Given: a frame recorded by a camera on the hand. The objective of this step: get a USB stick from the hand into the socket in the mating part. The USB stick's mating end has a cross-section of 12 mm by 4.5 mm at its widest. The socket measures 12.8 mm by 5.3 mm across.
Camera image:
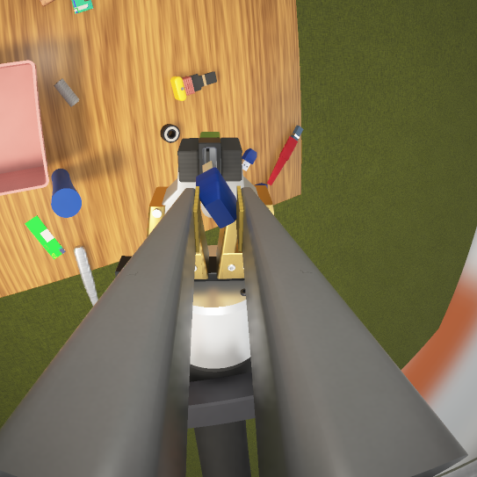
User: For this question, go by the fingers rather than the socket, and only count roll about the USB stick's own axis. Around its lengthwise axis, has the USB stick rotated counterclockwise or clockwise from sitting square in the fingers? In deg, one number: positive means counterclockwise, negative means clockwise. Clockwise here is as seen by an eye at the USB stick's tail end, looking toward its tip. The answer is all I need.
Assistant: 29

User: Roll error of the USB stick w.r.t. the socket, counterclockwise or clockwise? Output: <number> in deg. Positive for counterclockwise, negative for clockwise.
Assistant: 29

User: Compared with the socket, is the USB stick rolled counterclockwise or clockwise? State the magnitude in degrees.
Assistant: counterclockwise, 29°

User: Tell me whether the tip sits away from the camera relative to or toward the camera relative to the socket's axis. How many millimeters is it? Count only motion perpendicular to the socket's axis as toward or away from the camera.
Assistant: away, 2 mm

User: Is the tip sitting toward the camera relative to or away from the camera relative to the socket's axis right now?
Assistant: away

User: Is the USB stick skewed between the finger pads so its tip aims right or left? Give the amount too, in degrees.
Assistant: left, 4°

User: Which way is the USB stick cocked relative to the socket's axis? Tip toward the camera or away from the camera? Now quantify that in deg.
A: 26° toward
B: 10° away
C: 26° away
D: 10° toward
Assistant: D

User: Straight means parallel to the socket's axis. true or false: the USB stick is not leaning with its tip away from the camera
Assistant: true

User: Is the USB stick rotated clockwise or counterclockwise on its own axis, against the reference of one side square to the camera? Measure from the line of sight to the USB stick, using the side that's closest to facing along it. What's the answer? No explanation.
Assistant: counterclockwise

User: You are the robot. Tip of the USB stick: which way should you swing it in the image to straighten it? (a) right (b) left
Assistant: a
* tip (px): [214, 174]
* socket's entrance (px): [209, 162]
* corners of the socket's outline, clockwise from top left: [203, 148], [215, 148], [216, 176], [204, 176]
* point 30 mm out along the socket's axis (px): [208, 184]
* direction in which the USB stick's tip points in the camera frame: [-0.08, -0.42, 0.90]

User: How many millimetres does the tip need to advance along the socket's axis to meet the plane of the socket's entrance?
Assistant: Hard to tell from nearly end-on: about 4 to 20 mm. A look from the side would help.
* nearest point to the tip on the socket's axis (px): [209, 168]
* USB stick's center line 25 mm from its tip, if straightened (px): [214, 195]
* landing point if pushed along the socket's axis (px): [214, 167]
